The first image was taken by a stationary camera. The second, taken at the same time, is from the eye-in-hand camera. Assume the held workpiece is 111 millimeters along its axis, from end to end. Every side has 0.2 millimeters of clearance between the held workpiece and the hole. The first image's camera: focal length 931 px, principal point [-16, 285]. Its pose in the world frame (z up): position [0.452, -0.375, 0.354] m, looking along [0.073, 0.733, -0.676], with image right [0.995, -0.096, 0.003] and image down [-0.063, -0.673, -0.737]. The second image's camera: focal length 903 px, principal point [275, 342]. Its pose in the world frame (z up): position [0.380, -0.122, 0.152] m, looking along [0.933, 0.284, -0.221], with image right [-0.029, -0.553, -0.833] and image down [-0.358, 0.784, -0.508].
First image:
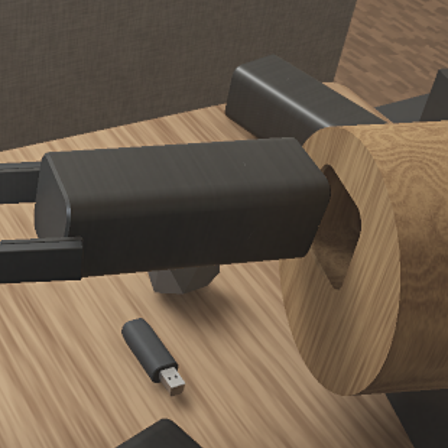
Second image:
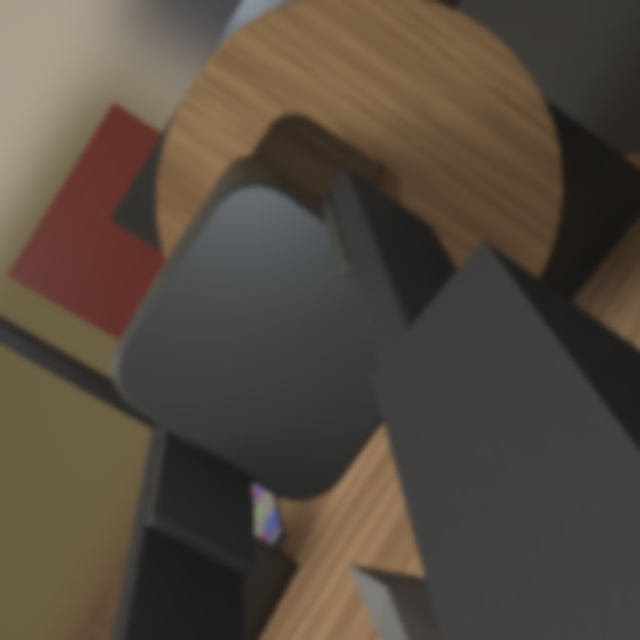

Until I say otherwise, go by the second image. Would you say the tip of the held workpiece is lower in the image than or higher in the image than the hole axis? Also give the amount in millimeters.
lower, 9.4 mm
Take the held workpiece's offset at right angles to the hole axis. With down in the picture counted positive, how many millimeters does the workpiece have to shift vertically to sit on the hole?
-9.4 mm
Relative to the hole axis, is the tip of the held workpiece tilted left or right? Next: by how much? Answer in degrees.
0°
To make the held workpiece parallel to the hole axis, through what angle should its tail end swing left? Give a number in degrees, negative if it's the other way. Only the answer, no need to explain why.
0
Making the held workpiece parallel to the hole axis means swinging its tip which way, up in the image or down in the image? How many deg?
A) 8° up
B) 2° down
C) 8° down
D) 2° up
A
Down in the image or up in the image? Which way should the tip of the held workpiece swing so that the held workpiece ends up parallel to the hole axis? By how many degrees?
up, 8°
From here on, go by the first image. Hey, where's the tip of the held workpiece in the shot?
[298, 197]
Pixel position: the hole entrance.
[330, 228]
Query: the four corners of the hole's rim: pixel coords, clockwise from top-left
[325, 158], [364, 220], [336, 298], [302, 235]
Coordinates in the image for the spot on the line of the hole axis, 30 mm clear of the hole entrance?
[261, 232]
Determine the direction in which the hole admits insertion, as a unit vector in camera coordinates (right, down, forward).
[1.00, -0.06, 0.07]
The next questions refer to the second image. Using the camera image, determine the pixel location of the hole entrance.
[308, 208]
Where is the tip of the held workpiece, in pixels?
[263, 251]
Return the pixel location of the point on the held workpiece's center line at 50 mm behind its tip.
[268, 281]
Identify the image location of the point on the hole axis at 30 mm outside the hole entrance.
[316, 235]
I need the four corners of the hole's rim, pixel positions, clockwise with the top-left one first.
[288, 102], [413, 187], [327, 306], [205, 229]
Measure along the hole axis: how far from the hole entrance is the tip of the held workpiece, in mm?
10.1 mm
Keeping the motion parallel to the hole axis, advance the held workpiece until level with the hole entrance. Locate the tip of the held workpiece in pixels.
[262, 241]
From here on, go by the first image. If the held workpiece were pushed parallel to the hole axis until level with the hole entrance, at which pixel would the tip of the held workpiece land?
[321, 196]
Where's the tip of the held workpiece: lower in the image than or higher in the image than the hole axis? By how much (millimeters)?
higher, 13.9 mm
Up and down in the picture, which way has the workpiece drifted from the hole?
Up
